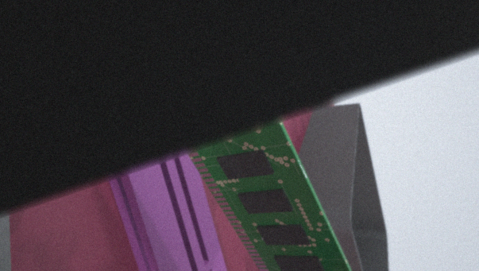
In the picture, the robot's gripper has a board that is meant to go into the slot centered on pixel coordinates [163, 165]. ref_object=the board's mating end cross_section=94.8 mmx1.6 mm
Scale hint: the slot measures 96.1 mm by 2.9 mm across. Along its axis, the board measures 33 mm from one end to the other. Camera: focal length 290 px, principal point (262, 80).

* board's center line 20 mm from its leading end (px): (257, 168)
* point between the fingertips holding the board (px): (251, 164)
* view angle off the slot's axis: 46 degrees
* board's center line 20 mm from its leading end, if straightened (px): (260, 175)
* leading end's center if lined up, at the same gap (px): (213, 164)
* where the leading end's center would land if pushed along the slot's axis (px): (150, 175)
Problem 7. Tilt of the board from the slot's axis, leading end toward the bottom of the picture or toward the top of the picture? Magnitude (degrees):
down, 6 degrees
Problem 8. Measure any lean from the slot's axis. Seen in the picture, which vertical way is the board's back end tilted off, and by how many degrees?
Up, 6°
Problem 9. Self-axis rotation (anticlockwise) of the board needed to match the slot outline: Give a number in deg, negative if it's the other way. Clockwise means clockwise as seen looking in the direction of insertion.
-13
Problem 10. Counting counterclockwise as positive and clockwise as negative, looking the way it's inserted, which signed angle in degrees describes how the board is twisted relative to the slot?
13°
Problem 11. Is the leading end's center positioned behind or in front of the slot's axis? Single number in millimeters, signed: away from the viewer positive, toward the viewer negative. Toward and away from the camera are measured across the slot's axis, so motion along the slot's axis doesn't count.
-5.7
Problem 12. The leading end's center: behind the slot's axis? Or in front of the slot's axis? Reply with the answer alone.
in front
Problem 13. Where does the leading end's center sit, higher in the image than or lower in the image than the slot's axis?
lower
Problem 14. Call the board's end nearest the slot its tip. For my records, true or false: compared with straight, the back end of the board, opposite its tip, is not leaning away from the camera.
True
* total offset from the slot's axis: 6.6 mm
